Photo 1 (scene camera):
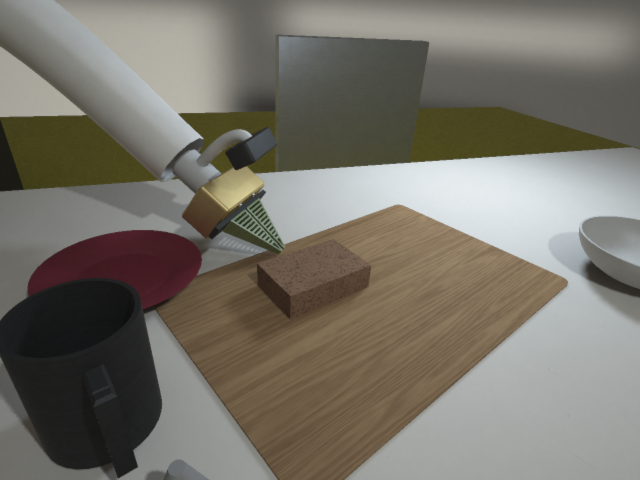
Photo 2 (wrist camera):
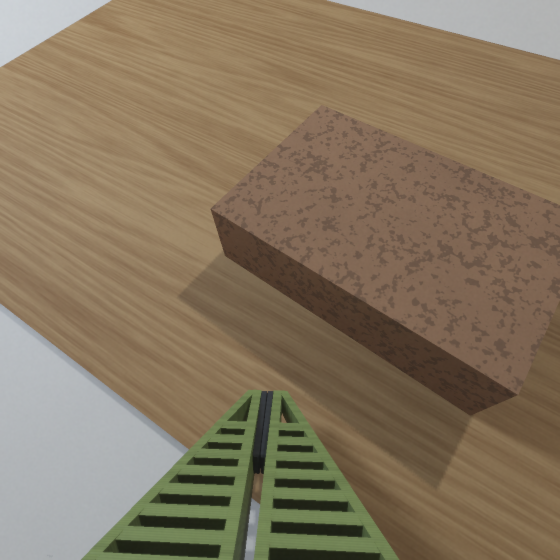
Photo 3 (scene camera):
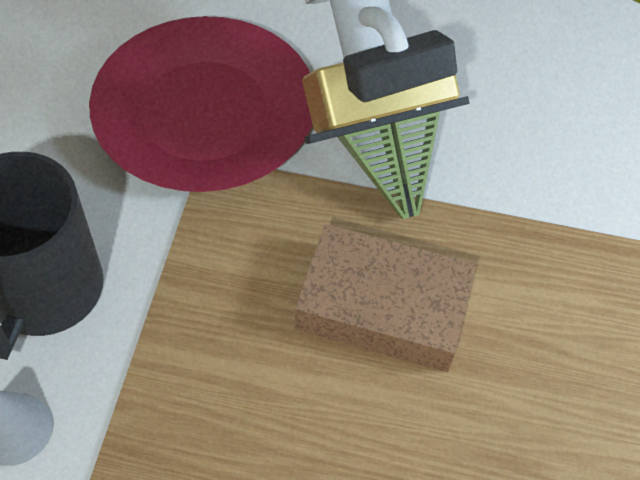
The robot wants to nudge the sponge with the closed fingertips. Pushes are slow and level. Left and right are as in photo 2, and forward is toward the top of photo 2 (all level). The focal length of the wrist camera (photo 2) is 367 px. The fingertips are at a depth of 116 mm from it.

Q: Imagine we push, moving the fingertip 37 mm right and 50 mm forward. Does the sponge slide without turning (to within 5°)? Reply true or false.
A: true
